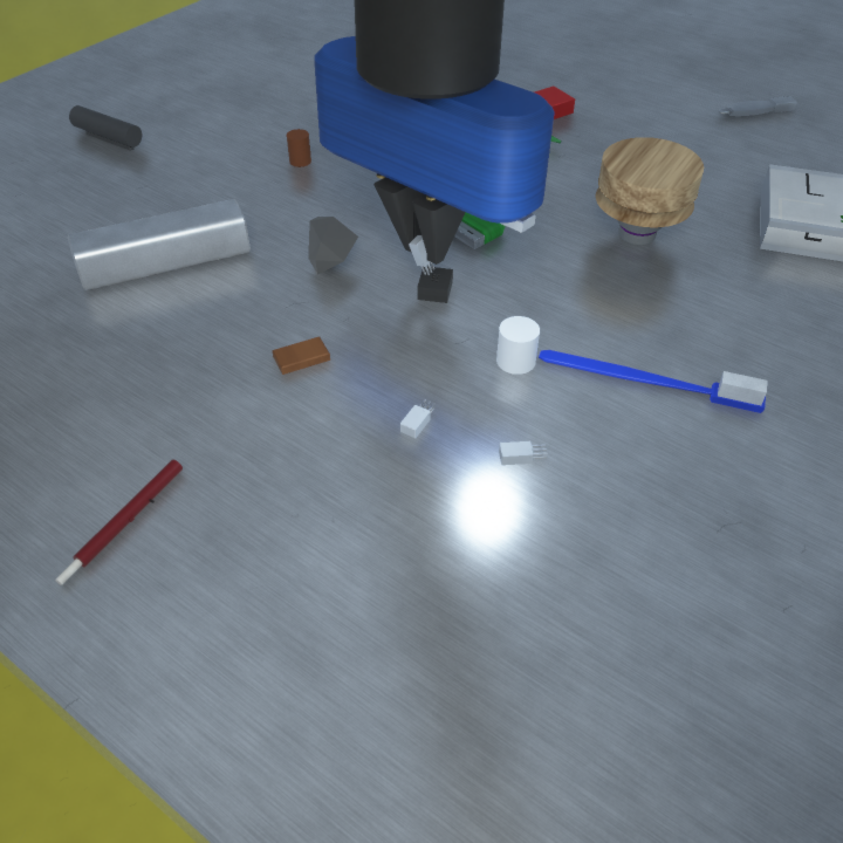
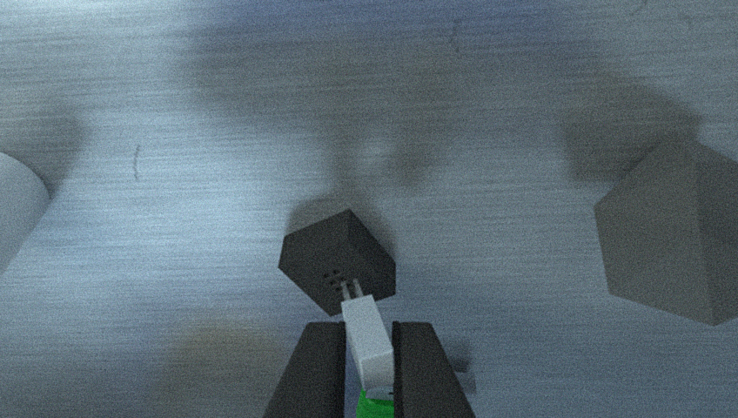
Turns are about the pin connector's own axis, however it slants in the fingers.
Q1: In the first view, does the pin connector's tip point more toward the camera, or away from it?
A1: Away
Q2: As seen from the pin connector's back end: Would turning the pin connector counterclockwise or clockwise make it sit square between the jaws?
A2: Clockwise
